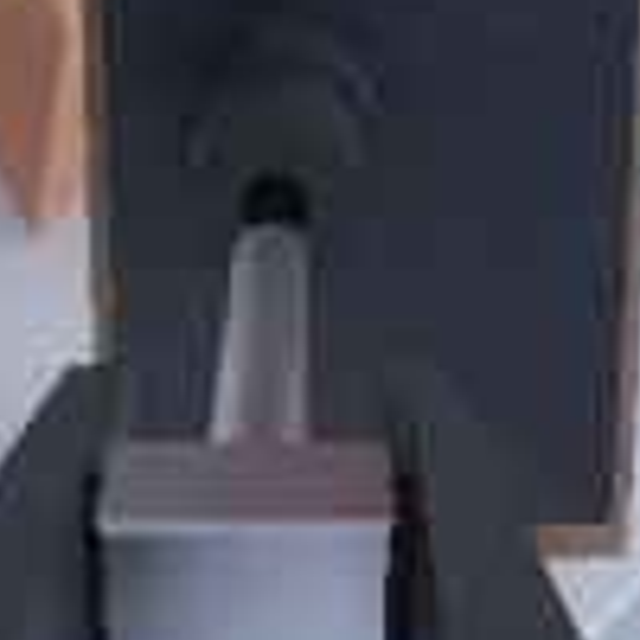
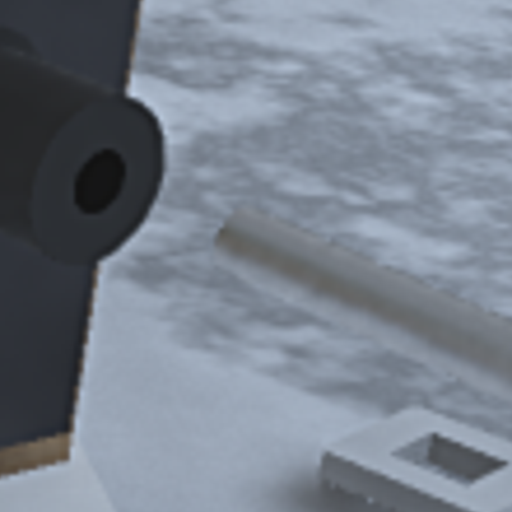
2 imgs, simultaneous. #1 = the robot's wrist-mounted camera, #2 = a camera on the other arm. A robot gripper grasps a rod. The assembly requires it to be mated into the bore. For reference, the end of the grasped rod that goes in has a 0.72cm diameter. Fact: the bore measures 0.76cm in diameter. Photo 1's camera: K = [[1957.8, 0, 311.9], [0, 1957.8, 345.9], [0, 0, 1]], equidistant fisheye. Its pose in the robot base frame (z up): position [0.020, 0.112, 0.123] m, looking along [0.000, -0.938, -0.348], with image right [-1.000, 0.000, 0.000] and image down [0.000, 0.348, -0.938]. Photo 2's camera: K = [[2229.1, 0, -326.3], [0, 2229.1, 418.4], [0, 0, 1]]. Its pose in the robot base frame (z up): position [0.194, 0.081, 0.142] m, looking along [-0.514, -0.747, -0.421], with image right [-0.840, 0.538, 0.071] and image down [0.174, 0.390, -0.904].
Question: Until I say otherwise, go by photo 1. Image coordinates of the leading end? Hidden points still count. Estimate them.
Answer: (271, 256)

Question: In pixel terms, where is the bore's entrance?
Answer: (274, 205)

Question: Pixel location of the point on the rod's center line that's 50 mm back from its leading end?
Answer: (257, 466)

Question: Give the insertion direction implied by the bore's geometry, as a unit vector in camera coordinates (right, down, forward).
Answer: [0.00, -0.35, 0.94]

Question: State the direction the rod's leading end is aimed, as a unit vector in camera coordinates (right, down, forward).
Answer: [0.00, -0.35, 0.94]

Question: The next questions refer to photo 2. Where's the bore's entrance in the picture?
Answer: (99, 182)

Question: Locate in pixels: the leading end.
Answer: (233, 236)

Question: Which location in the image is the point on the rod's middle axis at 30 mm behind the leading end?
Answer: (466, 341)

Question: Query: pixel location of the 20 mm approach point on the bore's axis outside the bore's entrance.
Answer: (230, 242)

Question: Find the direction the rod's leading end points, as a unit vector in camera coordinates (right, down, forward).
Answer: [-0.54, -0.39, 0.75]

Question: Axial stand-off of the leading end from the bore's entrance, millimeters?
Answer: 20.2 mm

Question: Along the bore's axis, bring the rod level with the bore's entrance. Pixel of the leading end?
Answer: (100, 176)

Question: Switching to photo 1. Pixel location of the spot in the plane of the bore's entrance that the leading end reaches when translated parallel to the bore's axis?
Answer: (275, 199)

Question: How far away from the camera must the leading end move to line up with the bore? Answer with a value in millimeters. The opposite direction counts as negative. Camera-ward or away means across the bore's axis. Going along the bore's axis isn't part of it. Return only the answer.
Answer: 0.7

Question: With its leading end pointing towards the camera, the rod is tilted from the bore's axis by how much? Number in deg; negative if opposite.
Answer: 0
